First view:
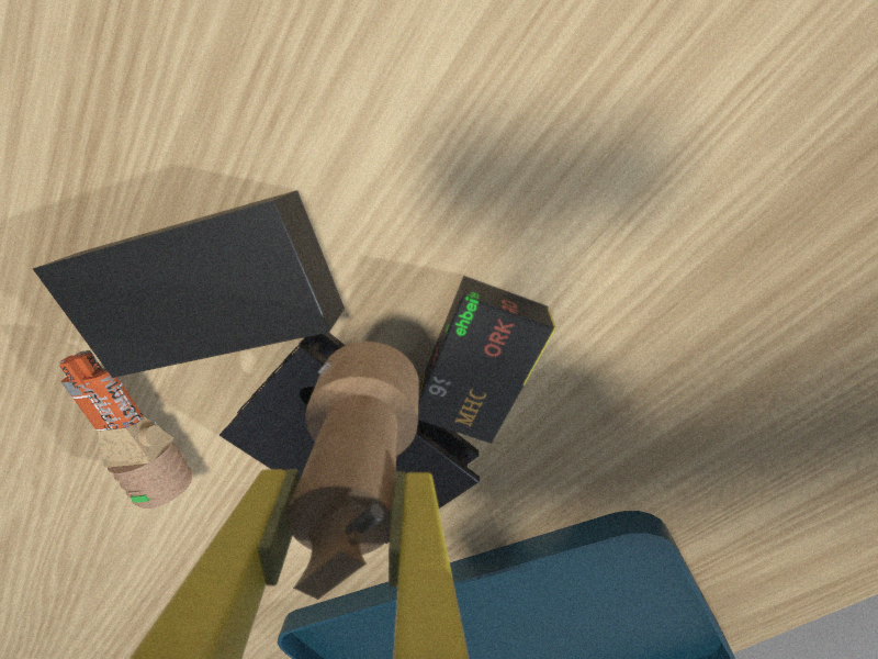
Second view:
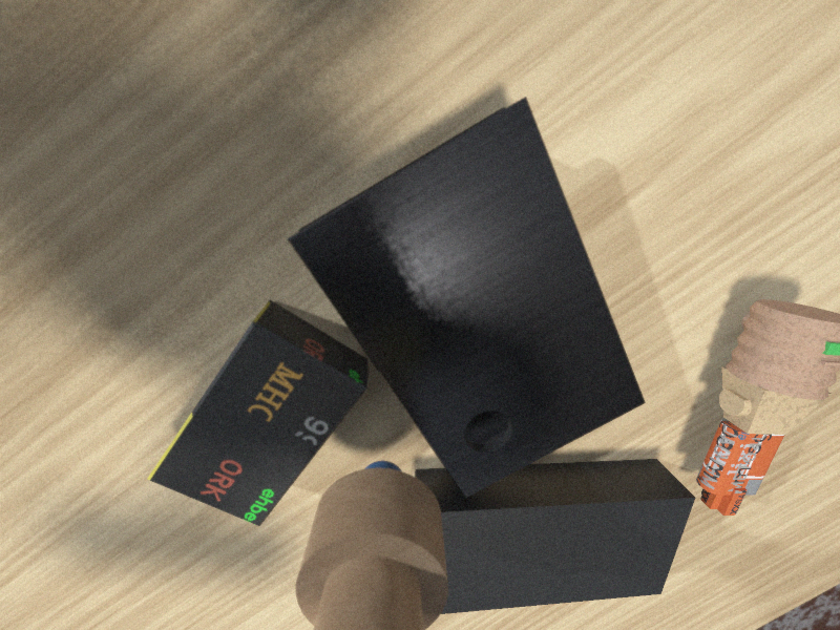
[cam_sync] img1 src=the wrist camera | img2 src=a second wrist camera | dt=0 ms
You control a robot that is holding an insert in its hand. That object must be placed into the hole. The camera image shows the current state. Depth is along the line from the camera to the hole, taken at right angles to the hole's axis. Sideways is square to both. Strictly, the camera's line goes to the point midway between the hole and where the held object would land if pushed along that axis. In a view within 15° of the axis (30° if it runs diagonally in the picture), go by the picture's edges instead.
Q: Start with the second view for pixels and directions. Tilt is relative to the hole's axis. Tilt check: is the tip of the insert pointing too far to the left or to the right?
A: right

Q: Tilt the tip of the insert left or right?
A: Left

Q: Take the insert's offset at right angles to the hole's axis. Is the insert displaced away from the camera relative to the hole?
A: Yes

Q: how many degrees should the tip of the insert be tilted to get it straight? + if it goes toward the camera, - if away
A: +3°

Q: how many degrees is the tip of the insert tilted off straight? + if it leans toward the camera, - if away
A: -3°

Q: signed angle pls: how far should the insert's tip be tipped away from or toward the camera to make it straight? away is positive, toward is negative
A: -3°

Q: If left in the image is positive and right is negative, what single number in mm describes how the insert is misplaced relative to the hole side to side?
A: +34.0 mm

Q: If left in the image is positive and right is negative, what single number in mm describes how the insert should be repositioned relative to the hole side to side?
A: -34.0 mm
